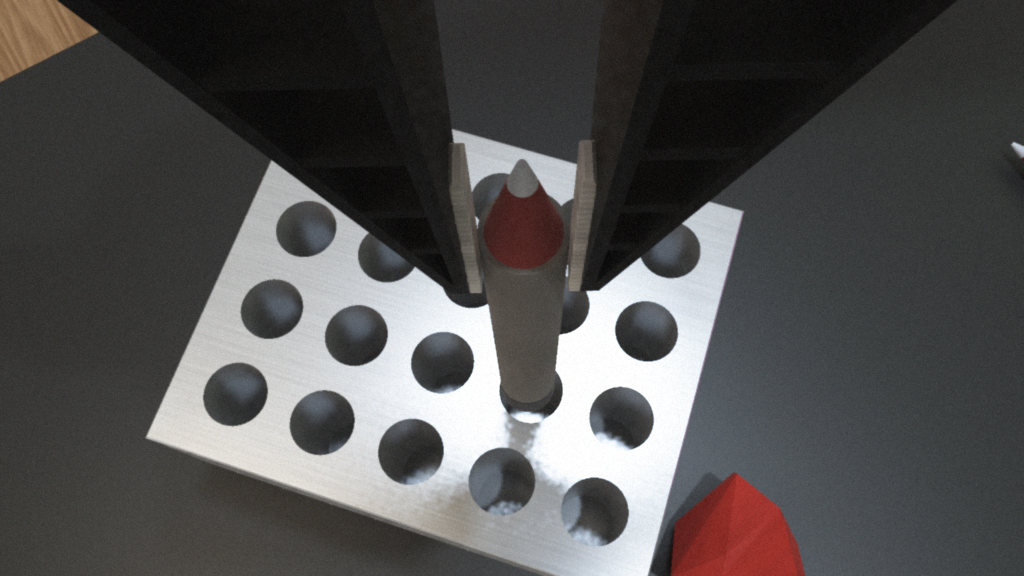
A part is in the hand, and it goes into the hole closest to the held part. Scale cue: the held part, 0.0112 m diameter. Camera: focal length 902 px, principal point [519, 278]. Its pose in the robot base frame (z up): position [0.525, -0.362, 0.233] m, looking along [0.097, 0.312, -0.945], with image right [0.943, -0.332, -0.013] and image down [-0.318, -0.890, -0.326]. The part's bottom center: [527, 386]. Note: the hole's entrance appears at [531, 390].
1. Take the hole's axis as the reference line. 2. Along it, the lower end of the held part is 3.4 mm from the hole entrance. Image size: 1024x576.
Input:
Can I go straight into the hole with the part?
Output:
Yes. It's lined up and straight, so slide it straight in.

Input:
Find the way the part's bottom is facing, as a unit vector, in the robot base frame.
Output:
[0.00, 0.00, -1.00]

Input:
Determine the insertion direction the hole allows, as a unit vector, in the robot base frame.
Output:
[0.00, 0.00, -1.00]

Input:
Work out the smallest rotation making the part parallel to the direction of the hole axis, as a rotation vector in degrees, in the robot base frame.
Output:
[0, 0, 0]

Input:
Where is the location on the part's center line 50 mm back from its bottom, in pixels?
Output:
[526, 319]

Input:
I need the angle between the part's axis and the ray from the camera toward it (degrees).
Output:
12.2 degrees

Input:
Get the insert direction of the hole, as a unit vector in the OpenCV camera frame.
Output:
[0.01, 0.33, 0.95]

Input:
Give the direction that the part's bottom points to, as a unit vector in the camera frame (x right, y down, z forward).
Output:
[0.01, 0.33, 0.95]

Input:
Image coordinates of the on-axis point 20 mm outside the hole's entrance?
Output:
[531, 368]

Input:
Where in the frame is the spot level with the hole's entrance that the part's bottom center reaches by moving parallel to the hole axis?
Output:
[527, 389]
